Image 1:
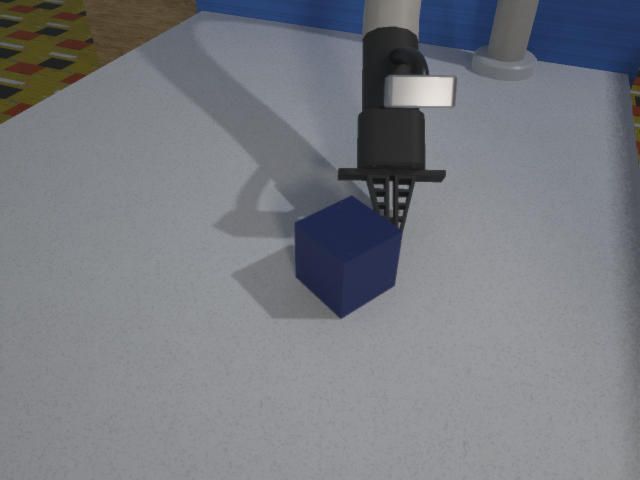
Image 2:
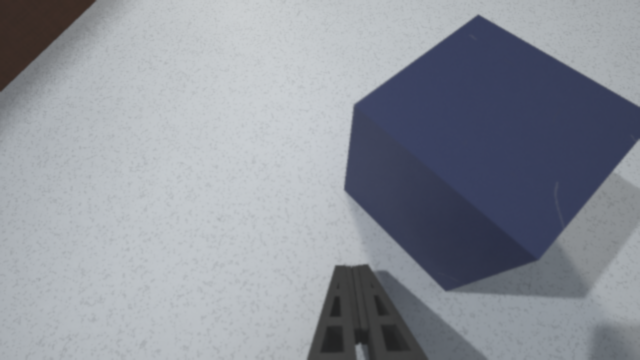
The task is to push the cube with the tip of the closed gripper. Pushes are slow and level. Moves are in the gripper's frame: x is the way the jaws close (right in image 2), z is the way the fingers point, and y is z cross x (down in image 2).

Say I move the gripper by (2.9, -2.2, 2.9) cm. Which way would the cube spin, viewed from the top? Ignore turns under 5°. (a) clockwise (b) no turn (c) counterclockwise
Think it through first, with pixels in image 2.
The push goes from (351, 272) to (412, 183).
In image 2, it goes mostly up.
The center of mass is at (460, 162). Projected to the push's height, it's at (440, 188).
The push's line passes left of the center of mass.
Pushing up, left of the center of mass, turns it clockwise.
Answer: a
